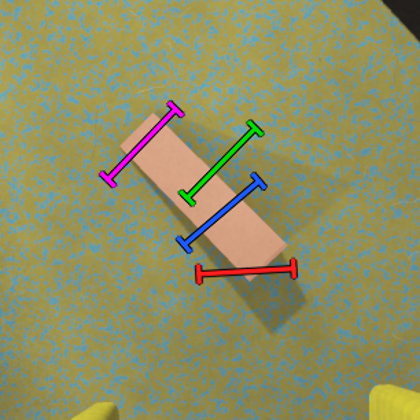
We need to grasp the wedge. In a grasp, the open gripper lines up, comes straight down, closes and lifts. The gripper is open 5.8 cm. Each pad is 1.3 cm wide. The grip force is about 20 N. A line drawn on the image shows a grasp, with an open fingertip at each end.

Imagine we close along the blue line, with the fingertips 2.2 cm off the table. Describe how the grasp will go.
It's held firmly, and lifts cleanly.
